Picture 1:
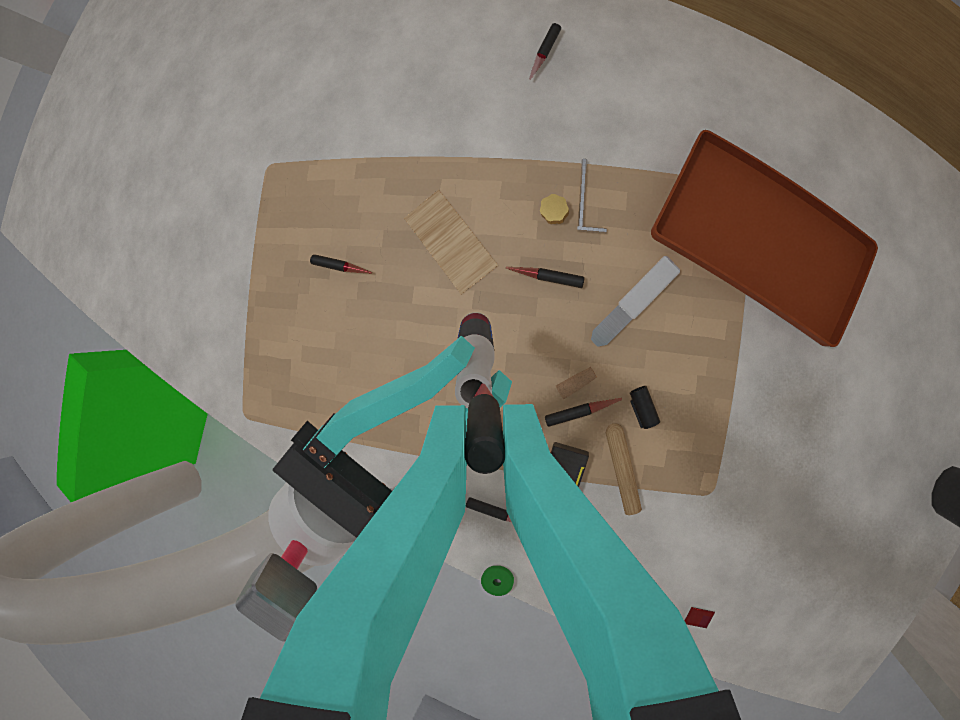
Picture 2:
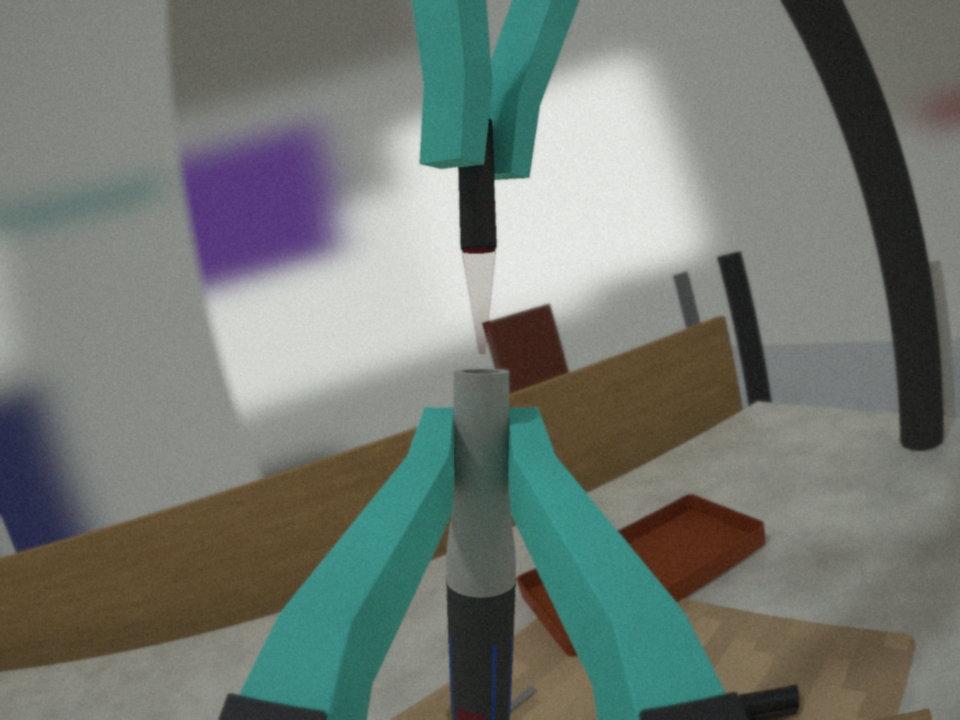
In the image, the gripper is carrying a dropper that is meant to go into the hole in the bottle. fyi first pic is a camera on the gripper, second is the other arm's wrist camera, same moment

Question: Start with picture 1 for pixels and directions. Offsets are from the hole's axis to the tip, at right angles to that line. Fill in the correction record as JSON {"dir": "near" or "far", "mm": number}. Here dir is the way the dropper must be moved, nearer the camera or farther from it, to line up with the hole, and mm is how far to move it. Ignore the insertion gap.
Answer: {"dir": "far", "mm": 4.5}

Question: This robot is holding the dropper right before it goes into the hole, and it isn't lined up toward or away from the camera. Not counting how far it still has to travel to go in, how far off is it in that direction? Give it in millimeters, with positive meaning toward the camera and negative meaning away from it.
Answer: +4.5 mm

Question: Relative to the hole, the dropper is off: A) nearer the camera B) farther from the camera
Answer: A

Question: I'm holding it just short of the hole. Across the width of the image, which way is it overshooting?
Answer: To the right.

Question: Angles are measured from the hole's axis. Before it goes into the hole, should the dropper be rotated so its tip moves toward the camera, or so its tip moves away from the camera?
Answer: It should be rotated so its tip moves toward the camera.
